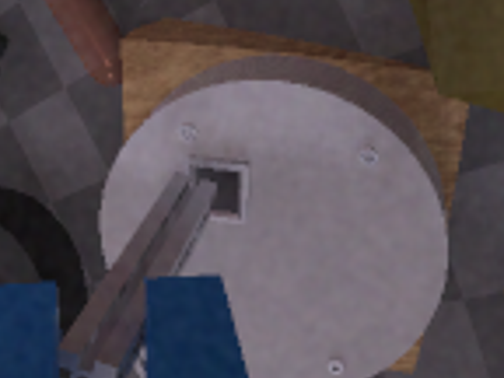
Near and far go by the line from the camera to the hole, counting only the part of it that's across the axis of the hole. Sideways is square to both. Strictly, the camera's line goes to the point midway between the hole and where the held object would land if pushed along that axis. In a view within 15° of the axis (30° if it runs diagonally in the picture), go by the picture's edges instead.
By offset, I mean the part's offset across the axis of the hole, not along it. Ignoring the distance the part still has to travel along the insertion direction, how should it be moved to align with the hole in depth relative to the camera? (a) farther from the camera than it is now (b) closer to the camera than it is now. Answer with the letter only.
b
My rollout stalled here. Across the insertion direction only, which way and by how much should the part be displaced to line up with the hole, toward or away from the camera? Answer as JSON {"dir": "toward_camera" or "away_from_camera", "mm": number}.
{"dir": "toward_camera", "mm": 2}
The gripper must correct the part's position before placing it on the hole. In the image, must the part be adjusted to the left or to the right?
To the right
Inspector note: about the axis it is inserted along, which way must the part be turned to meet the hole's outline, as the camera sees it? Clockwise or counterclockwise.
counterclockwise
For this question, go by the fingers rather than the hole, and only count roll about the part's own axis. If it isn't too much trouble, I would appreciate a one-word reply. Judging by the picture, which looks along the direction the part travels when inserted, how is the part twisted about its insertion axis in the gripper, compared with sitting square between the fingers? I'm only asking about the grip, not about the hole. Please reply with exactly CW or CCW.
CW
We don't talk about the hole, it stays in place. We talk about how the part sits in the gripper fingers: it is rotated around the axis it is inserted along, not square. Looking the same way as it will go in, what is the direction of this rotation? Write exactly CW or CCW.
CW
